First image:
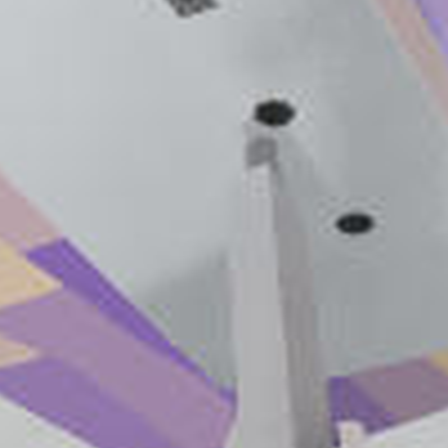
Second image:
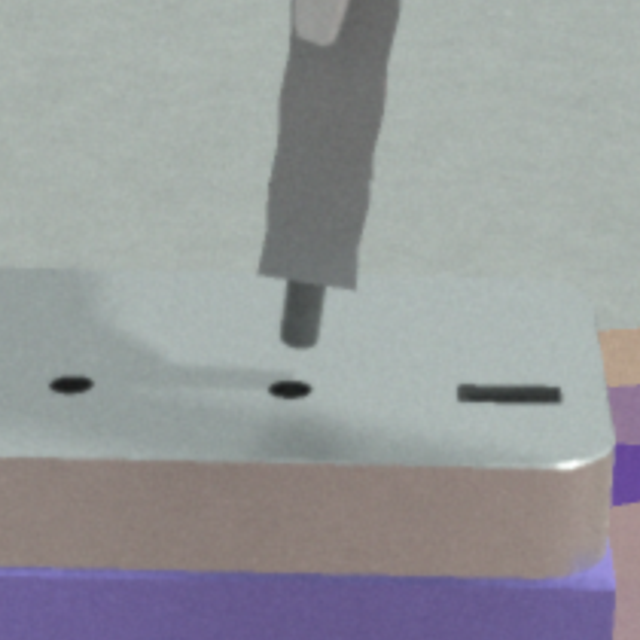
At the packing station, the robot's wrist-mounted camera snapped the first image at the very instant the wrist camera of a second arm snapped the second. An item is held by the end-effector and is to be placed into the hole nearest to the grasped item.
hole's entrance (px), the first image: (274,113)
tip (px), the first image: (261,150)
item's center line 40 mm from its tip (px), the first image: (286,426)
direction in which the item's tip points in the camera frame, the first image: [-0.11, -0.51, 0.85]
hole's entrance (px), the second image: (290,389)
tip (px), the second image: (298,338)
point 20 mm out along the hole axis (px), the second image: (289,233)
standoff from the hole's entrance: 6 mm
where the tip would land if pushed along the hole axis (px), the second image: (299,385)
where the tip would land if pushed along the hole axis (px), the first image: (262,111)
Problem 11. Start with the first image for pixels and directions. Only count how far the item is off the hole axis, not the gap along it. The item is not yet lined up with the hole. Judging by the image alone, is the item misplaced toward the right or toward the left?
Toward the left
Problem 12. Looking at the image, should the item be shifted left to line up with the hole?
No
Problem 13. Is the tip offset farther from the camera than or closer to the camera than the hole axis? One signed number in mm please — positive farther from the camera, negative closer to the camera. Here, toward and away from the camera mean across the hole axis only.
0
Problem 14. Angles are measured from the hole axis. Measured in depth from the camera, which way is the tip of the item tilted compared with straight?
Away from the camera
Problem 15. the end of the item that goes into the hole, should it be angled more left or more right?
right
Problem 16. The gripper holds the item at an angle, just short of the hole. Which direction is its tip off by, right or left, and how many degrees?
Left, 4 degrees
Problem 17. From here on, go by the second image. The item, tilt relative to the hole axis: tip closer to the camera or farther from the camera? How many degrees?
farther, 9°
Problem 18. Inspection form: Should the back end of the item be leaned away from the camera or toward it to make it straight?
The back end should be leaned 9° away from the camera.
